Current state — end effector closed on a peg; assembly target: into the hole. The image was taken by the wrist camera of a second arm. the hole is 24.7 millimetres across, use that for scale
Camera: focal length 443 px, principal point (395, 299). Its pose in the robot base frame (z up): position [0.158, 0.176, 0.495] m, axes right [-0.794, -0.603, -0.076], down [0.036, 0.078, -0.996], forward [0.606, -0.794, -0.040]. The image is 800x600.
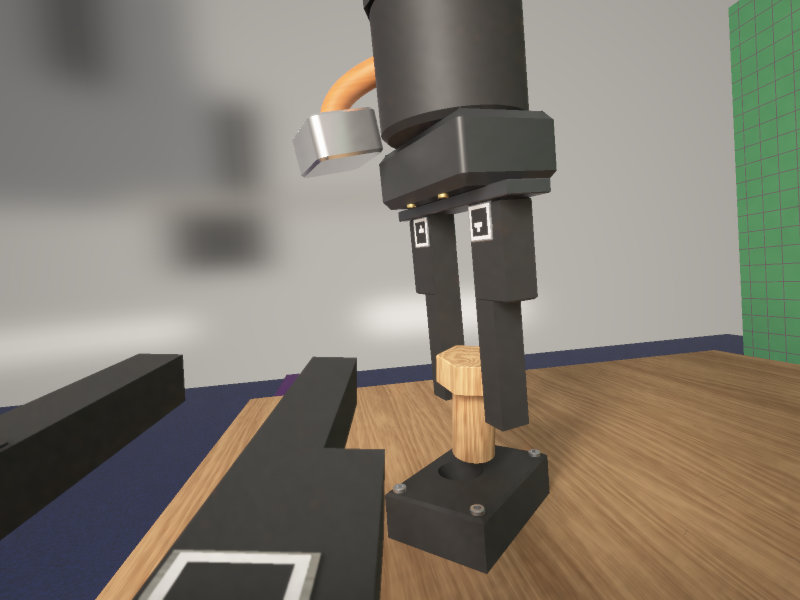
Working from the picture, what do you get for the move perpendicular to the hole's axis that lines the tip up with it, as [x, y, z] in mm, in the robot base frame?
[4.8, 7.2, 0.0]

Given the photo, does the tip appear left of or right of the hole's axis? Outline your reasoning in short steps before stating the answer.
Tip at (473, 451), hole at (460, 470)
Gap along the axis ≈ 8.7 mm
Pushed straight in, it lands at (474, 467)
Its miss has a component of 14.3 px right
Scale that way ≈ 1.84 px/mm
Offset = 14.3 / 1.84 = 7.8 mm
Answer: right

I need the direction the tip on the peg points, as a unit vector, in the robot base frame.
[0.14, -0.10, -0.99]

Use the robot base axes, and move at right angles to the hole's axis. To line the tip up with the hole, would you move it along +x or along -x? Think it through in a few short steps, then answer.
Move right ≈ -7.8 mm, along [-0.87, -0.50, 0.00]
Move farther from the camera ≈ -3.9 mm, along [0.50, -0.87, 0.00]
x: -7.8 × -0.87 + -3.9 × 0.5 = 4.8 mm
Answer: +x

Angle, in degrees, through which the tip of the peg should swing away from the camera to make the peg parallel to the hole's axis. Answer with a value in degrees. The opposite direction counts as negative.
-9

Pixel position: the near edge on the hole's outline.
(460, 480)

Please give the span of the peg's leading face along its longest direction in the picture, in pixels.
42

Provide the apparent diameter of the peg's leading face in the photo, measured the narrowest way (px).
22

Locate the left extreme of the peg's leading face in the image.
(452, 450)

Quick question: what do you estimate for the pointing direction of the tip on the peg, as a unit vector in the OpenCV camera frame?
[0.02, 0.98, 0.20]

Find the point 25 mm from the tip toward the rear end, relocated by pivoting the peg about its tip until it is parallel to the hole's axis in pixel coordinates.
(470, 406)

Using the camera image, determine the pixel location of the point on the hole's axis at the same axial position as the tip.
(459, 454)
